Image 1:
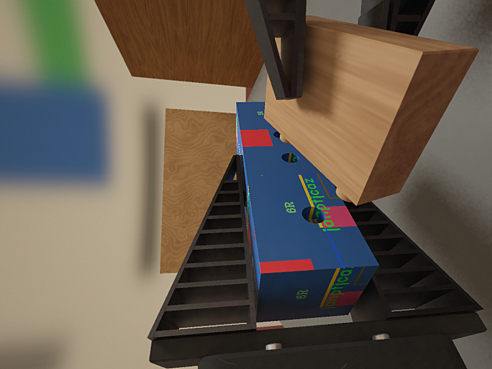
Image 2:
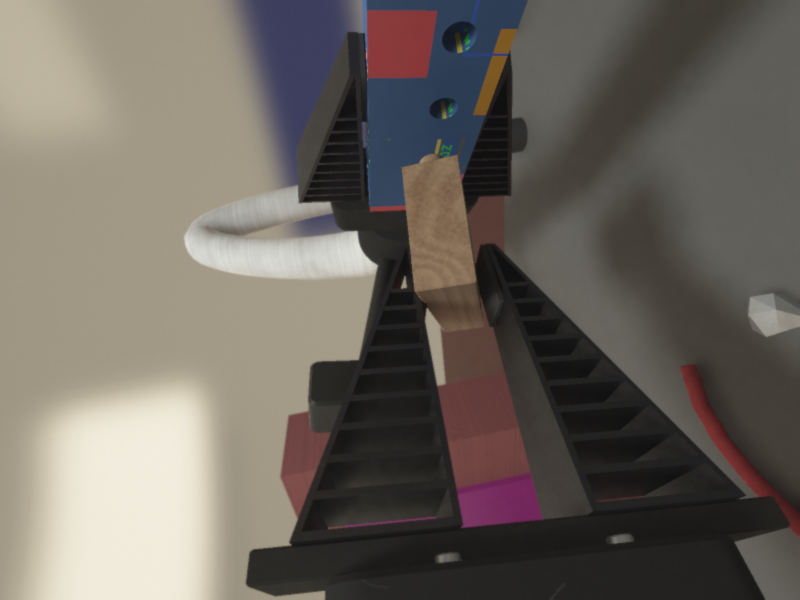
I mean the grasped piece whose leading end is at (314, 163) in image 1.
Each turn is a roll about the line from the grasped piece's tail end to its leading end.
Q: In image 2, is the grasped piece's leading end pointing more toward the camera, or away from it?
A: Away
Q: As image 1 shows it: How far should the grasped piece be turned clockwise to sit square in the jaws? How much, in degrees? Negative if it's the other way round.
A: 17
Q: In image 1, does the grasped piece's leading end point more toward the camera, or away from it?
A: Away
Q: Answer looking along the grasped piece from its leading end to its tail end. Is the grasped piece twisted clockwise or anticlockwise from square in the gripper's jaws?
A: Clockwise
